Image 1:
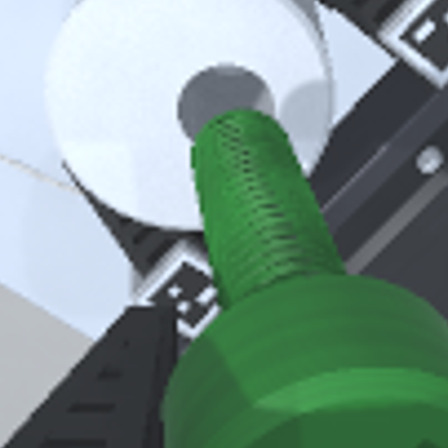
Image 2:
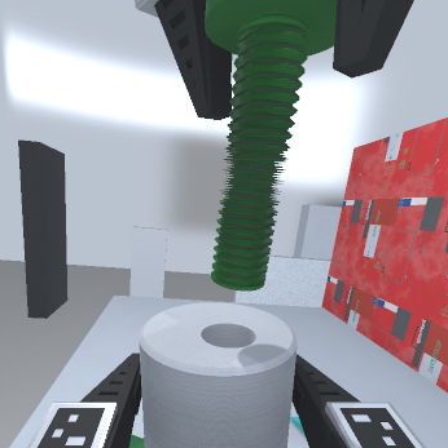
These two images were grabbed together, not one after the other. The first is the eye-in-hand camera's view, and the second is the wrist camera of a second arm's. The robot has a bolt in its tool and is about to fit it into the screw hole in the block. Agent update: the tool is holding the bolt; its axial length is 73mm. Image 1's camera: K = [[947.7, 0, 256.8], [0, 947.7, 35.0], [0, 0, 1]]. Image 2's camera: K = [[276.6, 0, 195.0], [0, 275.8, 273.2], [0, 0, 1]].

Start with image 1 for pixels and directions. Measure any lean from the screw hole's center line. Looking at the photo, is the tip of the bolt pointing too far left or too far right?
It's pointing too far left.
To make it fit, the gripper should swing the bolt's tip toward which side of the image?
Right
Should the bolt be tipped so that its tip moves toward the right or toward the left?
Its tip should move toward the right.
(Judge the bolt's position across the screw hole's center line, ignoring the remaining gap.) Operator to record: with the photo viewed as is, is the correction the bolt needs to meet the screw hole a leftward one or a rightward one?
Leftward
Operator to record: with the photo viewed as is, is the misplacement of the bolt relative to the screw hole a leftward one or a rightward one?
Rightward
